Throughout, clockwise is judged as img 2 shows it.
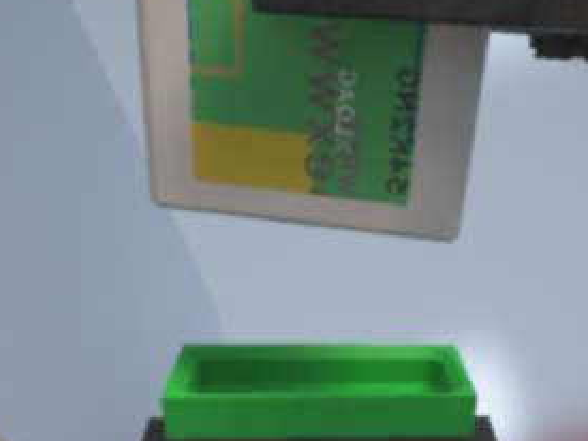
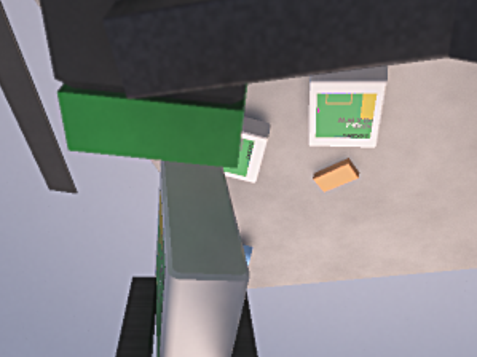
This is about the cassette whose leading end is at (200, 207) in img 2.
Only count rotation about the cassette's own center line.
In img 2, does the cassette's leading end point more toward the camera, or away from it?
Toward
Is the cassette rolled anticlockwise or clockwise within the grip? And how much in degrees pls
Anticlockwise, 5°
